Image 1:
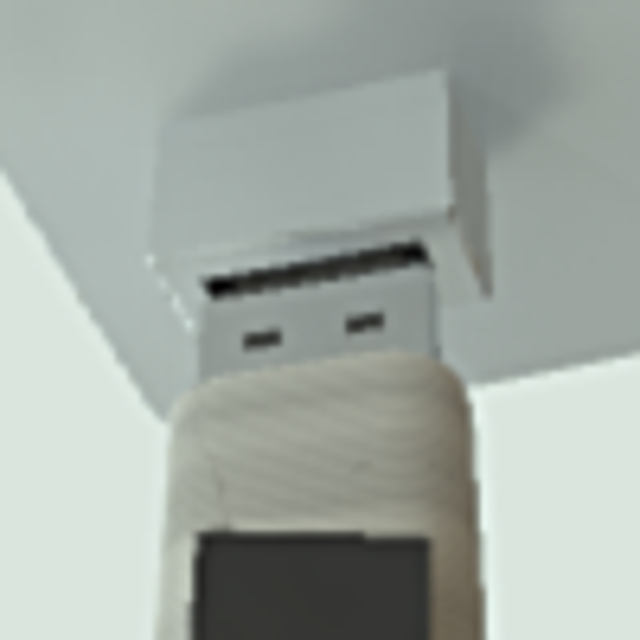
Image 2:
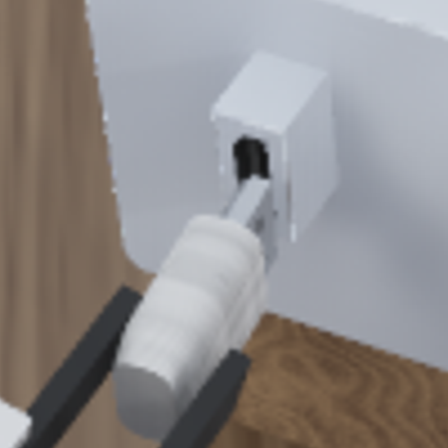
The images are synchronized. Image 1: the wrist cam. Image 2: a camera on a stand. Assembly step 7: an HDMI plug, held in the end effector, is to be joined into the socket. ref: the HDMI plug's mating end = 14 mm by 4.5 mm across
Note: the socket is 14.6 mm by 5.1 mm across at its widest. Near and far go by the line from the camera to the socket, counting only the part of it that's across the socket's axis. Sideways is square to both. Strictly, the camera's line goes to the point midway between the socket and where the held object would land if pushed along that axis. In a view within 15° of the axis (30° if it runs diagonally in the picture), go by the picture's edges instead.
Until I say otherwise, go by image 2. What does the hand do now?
Swing the HDMI plug's rear end 5 deg to the left, pivoting on its tip. Twist it 3 deg anticlockwise, as seen from its rear end. Shift the HDMI plug 3 mm to the left. Then guide it straight in.

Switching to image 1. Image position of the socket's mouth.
(321, 283)

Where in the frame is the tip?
(323, 304)

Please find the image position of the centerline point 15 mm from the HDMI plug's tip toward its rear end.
(321, 490)

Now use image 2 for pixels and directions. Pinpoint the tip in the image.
(259, 212)

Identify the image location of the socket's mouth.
(253, 177)

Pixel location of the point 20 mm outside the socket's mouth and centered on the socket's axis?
(176, 281)

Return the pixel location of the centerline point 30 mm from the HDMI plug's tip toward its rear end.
(158, 382)

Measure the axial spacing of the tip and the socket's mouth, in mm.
4 mm

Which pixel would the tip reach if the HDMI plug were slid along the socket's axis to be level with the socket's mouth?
(275, 190)

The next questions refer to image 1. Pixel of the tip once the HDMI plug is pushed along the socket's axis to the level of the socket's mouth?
(324, 252)

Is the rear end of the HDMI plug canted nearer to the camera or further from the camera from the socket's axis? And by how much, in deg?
Nearer, 5 deg

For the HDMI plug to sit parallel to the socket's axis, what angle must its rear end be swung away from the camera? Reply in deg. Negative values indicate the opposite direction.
5
